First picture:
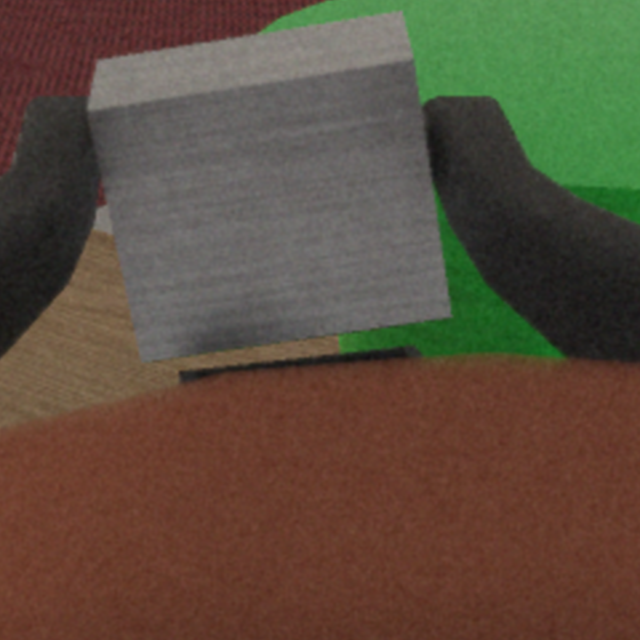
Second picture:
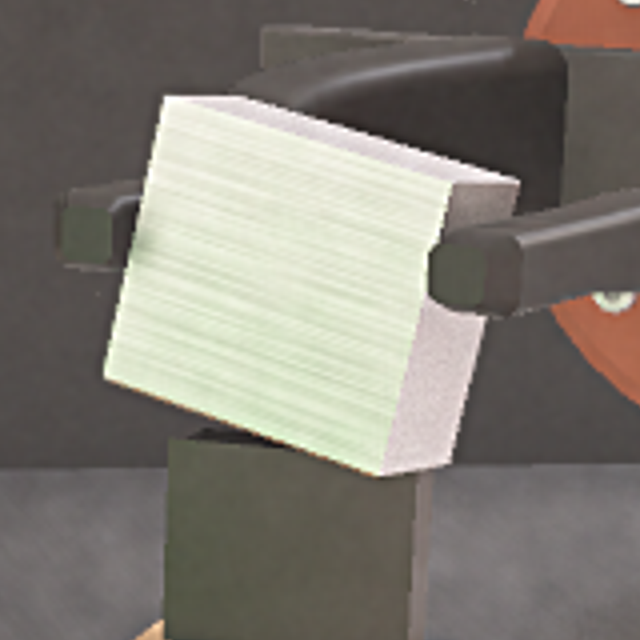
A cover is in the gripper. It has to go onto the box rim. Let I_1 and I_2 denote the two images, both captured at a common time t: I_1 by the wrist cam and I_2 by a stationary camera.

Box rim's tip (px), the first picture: (309,374)
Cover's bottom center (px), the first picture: (293,309)
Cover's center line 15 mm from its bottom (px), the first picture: (264,148)
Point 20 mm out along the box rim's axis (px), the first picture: (315,143)
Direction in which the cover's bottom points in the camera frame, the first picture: [0.18, 0.92, 0.36]
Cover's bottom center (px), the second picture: (274,422)
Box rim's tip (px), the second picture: (302,443)
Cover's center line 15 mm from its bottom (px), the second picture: (318,237)
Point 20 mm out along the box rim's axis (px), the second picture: (313,194)
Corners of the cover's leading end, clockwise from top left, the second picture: (102,379), (178,370), (448,466), (378,479)
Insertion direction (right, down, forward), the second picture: [-0.03, 0.97, 0.23]
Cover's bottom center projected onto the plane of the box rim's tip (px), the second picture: (272,456)
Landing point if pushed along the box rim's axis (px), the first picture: (293,338)
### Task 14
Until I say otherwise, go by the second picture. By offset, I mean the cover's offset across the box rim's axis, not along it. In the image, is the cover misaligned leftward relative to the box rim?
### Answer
Yes
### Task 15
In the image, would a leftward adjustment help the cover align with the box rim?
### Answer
No
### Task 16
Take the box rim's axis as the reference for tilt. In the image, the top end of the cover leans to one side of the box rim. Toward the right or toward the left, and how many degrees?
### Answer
Toward the right, 11°
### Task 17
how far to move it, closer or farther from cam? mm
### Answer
farther, 6 mm
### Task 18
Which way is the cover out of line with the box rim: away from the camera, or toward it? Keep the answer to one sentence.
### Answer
It is out of line toward the camera.
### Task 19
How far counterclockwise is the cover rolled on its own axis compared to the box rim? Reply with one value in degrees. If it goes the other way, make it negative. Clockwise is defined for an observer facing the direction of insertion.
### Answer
-16
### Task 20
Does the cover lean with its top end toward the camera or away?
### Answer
toward
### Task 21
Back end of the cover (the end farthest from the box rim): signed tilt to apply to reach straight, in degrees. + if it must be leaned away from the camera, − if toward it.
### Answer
2°
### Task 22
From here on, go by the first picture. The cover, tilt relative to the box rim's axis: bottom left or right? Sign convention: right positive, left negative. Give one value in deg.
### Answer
10
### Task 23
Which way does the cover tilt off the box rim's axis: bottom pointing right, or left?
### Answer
Right
